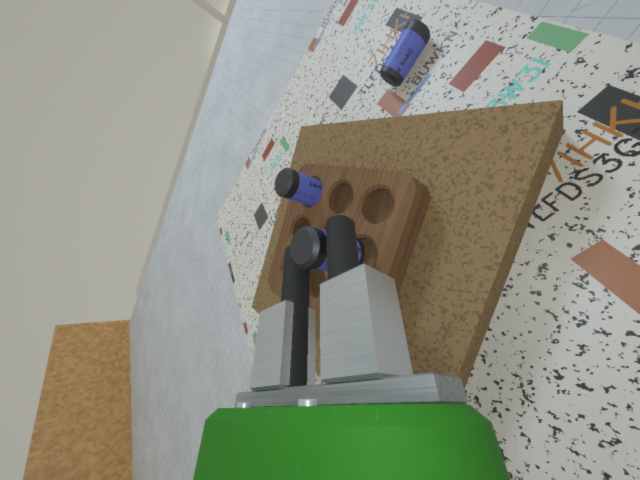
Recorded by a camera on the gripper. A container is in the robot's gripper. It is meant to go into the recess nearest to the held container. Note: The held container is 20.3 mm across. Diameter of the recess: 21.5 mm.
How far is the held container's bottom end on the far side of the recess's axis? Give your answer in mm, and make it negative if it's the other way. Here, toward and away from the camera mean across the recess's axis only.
-0.1
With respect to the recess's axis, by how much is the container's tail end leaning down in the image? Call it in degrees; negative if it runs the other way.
0
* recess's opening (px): (359, 254)
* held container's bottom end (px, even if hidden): (352, 254)
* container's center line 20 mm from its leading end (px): (328, 250)
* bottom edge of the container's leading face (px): (350, 268)
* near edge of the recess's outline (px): (375, 257)
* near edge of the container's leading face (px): (363, 256)
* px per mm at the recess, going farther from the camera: 1.4
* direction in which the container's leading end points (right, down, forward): [0.71, 0.13, 0.70]
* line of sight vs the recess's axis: 36°
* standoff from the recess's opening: 7.2 mm
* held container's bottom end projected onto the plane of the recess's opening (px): (359, 255)
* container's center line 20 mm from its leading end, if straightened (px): (328, 250)
